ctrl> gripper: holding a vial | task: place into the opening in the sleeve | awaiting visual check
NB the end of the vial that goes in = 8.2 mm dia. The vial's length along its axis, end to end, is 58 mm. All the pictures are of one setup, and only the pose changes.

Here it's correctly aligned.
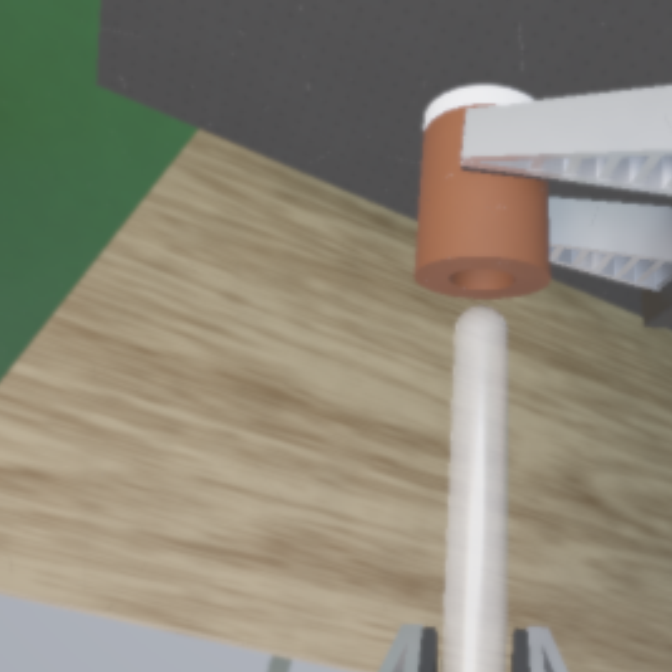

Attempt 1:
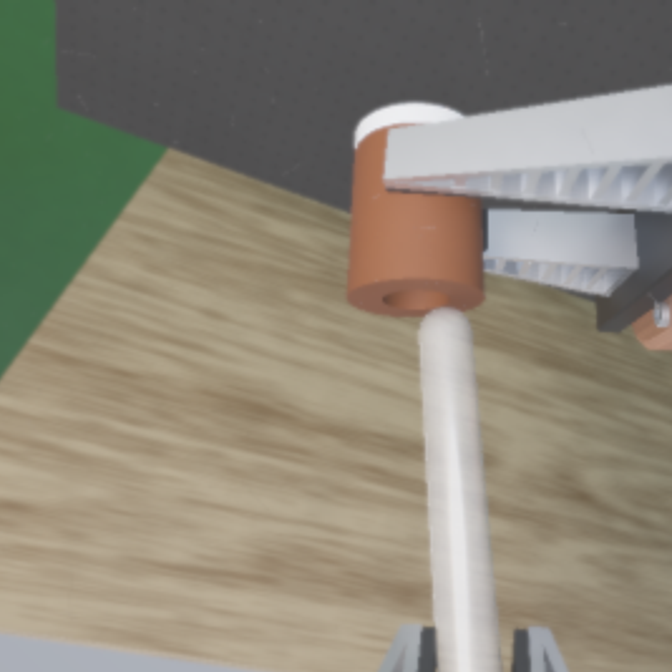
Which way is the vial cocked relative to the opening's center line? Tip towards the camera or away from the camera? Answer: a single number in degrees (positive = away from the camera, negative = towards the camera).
0
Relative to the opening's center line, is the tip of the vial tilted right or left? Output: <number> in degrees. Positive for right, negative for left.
-4
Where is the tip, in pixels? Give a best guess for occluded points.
[443, 308]
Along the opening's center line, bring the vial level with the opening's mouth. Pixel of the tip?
[443, 298]

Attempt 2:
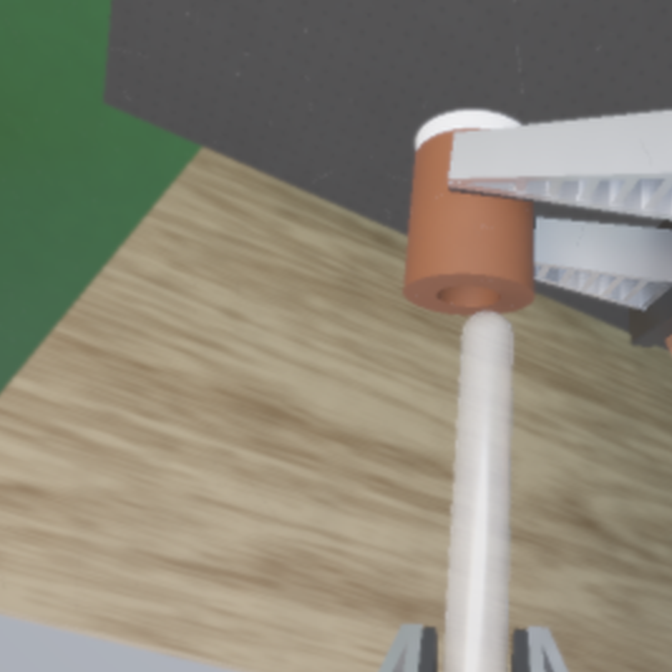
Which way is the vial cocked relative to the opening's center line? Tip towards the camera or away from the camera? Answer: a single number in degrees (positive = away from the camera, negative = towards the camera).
2
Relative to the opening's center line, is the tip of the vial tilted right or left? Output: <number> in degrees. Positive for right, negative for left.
1
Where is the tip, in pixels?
[488, 312]
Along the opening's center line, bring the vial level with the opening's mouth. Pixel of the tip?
[489, 294]

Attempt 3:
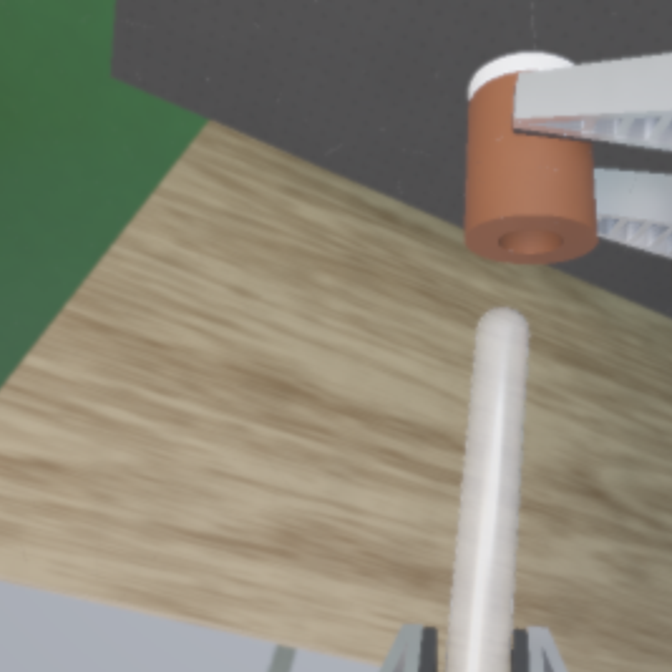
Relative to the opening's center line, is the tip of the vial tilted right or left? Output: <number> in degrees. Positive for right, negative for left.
4
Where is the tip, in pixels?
[504, 308]
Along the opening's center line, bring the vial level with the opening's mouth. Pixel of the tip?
[505, 242]

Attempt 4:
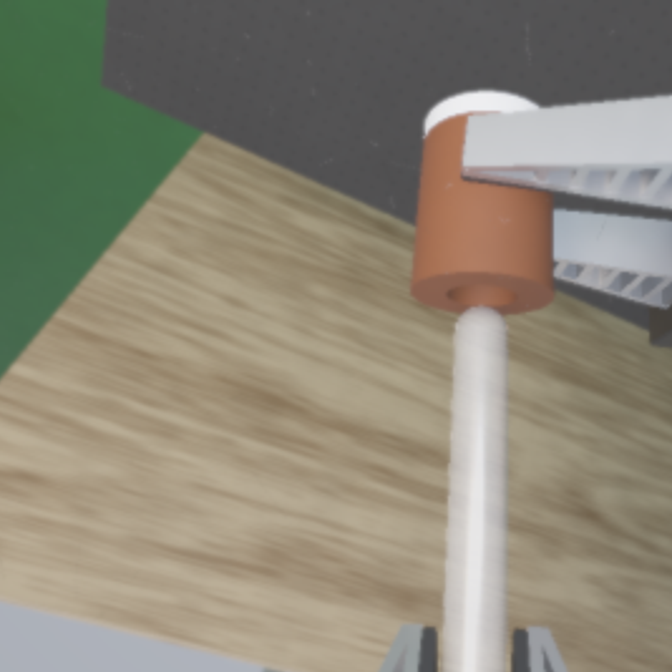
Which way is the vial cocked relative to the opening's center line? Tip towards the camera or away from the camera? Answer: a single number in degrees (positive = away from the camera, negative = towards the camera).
-1
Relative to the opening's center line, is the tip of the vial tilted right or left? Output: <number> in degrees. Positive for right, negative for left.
-1
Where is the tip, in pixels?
[481, 307]
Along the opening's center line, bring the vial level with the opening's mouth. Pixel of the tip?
[481, 303]

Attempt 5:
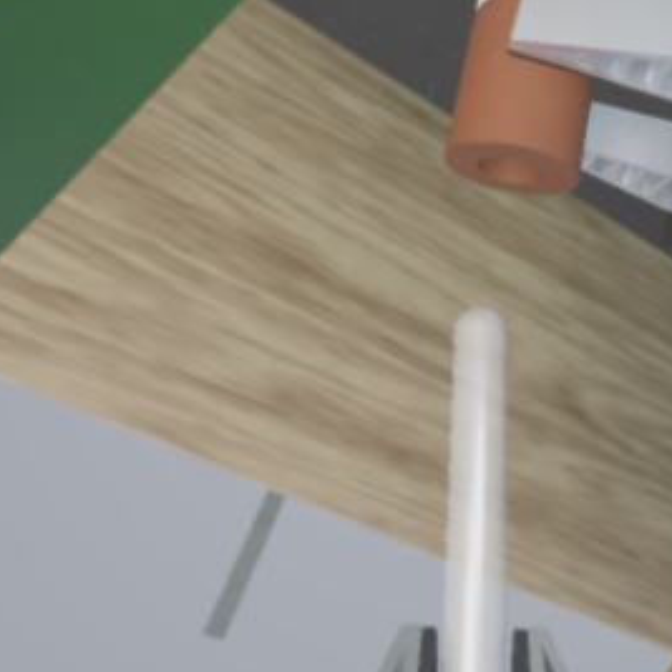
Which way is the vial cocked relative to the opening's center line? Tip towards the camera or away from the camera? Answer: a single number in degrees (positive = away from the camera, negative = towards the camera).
9
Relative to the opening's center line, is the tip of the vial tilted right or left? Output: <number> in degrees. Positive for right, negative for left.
-10
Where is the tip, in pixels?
[481, 307]
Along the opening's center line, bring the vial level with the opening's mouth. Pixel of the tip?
[506, 179]

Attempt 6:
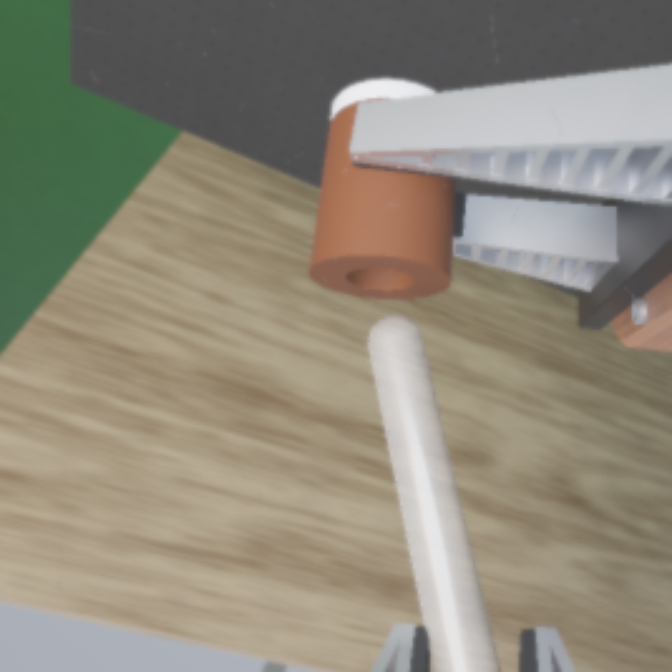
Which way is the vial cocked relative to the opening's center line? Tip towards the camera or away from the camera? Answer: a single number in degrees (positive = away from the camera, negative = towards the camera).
3
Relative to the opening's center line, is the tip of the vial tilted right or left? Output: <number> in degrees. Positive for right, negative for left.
-16
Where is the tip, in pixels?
[389, 317]
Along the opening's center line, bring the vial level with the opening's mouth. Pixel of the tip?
[392, 285]

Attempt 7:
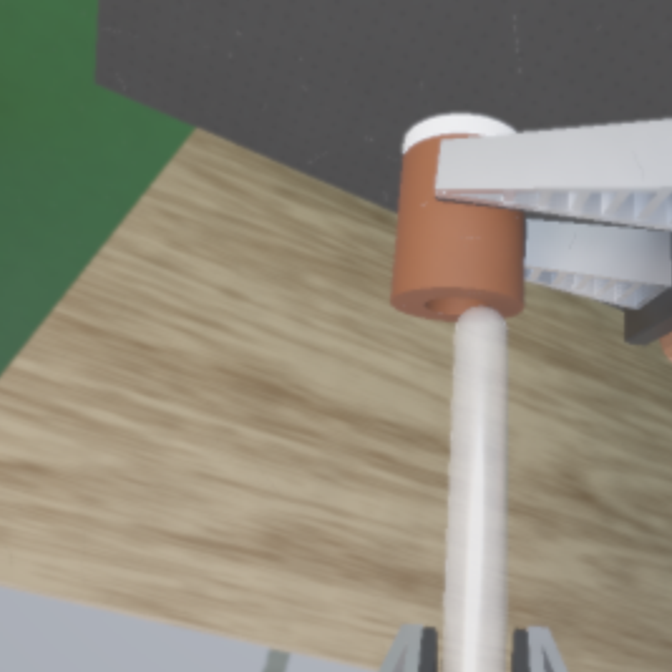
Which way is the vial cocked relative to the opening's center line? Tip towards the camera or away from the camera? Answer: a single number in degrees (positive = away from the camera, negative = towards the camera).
1
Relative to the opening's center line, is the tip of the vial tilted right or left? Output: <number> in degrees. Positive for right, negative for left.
0
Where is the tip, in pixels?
[481, 307]
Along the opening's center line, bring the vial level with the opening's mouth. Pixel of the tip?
[481, 301]
